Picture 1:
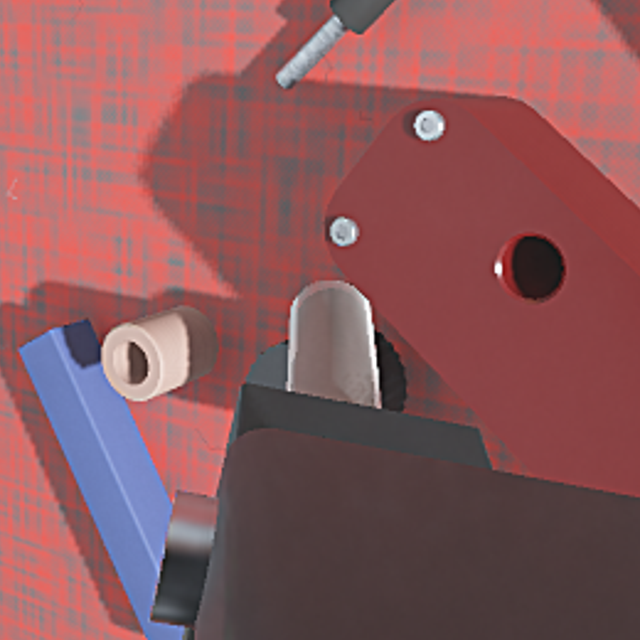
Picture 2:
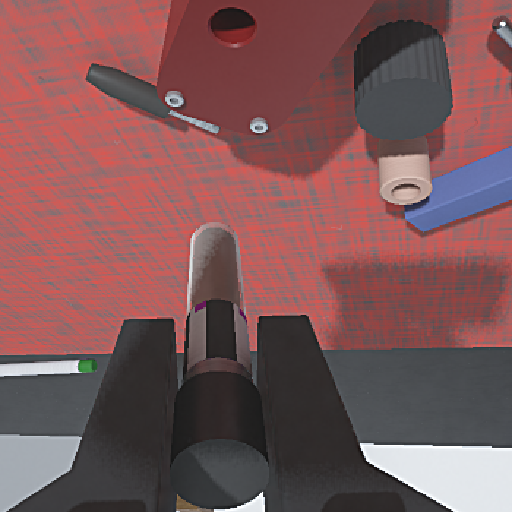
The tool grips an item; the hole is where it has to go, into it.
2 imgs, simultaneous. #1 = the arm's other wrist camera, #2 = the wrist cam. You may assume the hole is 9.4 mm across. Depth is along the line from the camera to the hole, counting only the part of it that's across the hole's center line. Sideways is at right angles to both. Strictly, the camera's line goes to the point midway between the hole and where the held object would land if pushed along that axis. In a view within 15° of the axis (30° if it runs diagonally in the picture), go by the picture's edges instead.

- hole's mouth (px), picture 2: (232, 28)
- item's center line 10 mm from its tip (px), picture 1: (332, 360)
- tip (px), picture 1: (330, 312)
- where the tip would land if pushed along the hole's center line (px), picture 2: (233, 54)

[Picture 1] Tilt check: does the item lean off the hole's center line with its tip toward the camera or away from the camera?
away

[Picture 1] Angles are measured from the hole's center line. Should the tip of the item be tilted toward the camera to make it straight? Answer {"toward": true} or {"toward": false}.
{"toward": true}
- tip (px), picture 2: (214, 241)
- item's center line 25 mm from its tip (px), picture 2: (216, 323)
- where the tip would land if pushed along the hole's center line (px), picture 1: (486, 250)
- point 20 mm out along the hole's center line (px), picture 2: (224, 101)

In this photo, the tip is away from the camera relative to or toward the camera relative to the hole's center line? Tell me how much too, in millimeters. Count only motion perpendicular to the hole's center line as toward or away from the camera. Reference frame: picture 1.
5.1 mm away

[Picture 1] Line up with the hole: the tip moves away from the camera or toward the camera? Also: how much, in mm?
5.1 mm toward
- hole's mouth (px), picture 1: (530, 268)

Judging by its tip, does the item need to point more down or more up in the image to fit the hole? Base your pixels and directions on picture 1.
down

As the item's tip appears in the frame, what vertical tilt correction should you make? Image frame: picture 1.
Tip tilted down
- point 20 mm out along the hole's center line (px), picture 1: (480, 293)
